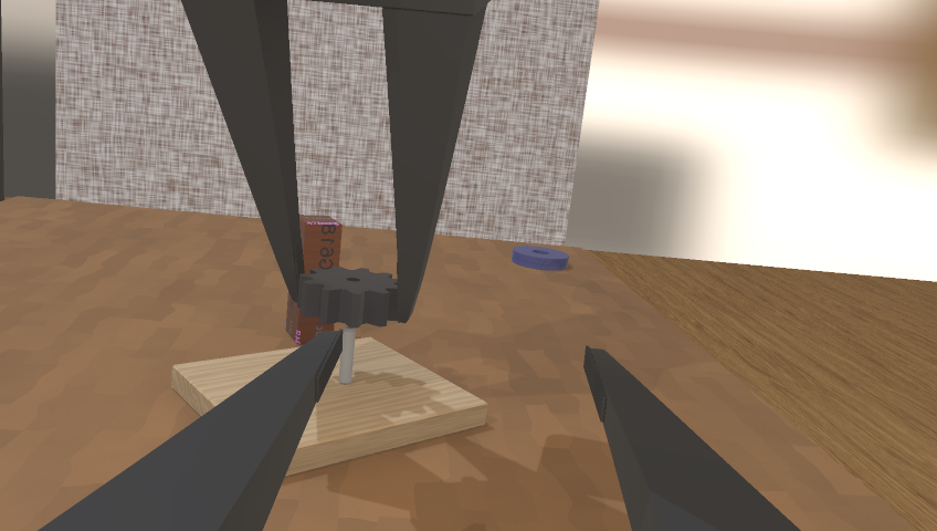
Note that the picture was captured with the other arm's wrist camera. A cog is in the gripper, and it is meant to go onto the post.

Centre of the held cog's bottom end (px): x=350, y=311
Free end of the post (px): x=349, y=327
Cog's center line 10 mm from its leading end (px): x=352, y=287
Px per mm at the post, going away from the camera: 0.8
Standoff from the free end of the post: 7 mm
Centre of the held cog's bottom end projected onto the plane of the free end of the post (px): x=349, y=327
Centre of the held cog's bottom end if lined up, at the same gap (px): x=350, y=311
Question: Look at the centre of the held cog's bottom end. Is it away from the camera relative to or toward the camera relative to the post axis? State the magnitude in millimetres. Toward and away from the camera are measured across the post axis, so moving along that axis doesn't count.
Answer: 0 mm
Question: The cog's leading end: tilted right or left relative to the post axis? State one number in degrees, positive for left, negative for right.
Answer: 0
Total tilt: 0°
